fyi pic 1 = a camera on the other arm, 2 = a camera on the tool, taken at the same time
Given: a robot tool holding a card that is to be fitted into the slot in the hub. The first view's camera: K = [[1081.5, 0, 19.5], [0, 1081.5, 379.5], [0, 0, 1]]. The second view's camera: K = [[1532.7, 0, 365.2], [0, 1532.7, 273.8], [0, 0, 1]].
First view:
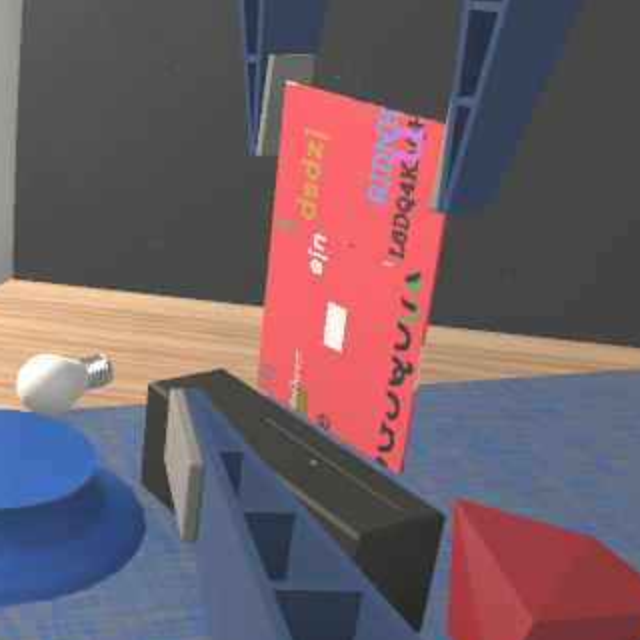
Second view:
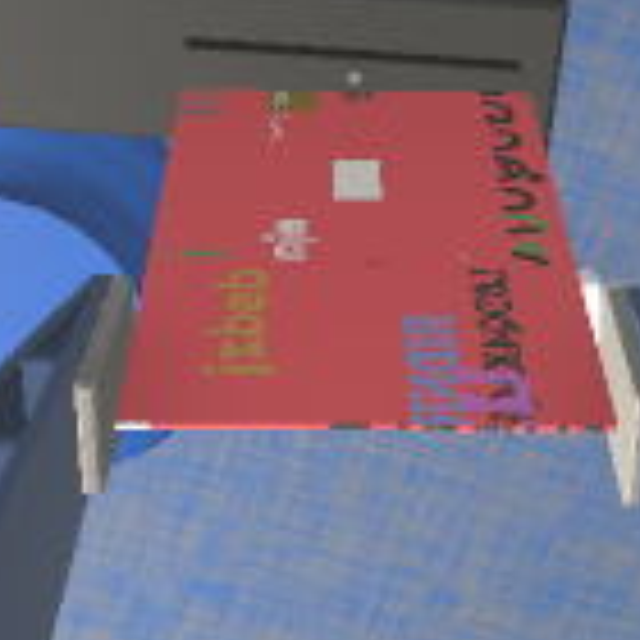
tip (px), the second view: (356, 93)
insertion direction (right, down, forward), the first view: [-0.02, 0.91, 0.42]
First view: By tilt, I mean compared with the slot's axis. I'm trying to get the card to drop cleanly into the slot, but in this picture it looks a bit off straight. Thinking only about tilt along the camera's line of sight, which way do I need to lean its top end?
Away from the camera
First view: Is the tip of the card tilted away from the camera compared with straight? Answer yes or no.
yes
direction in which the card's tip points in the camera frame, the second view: [-0.02, -0.52, 0.85]
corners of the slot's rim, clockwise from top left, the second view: (193, 39), (518, 62), (517, 70), (192, 47)
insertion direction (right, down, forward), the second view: [0.00, -0.47, 0.88]
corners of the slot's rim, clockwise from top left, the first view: (263, 420), (267, 419), (395, 507), (391, 508)
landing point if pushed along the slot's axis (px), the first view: (318, 462)
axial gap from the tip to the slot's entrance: 10.7 mm
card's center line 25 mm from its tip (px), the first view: (335, 343)
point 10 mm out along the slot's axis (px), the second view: (355, 77)
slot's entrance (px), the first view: (324, 460)
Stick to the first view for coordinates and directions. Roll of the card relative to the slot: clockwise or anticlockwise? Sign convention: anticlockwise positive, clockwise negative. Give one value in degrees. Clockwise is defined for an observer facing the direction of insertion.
3
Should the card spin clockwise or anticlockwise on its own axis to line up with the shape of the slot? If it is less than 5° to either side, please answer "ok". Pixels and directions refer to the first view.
ok
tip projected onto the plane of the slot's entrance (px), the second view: (356, 68)
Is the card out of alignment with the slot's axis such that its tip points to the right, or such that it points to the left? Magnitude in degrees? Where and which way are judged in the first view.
1° right
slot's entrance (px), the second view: (356, 54)
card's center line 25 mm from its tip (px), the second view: (358, 167)
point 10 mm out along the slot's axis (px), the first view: (330, 428)
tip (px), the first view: (323, 427)
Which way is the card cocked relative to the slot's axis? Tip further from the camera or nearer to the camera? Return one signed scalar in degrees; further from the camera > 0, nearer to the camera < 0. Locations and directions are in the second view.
-3
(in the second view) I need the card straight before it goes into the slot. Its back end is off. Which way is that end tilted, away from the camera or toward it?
Away from the camera.
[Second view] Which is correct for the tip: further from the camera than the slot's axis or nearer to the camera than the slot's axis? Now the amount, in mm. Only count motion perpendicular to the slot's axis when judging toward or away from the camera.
2.4 mm further
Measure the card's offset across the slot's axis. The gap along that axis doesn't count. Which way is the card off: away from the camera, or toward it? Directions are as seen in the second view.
away
